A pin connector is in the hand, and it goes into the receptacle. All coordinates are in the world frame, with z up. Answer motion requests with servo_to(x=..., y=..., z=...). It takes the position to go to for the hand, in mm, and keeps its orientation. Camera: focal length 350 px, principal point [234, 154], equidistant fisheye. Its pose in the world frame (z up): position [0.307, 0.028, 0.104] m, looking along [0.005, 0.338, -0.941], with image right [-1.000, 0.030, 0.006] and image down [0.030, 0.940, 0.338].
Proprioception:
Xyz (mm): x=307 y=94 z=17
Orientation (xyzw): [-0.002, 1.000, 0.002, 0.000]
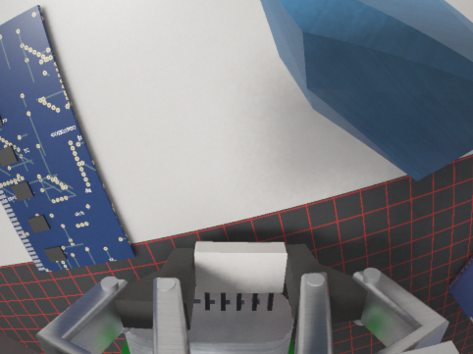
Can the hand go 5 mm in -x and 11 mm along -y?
servo_to(x=302, y=83, z=17)

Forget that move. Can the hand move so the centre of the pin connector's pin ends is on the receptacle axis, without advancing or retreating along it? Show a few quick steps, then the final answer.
Now at x=307 y=94 z=17
Move by x=4 y=0 z=-6
x: 307 + 4 = 311
y: 94 + 0 = 94
z: 17 - 6 = 11
=> servo_to(x=311, y=94, z=11)
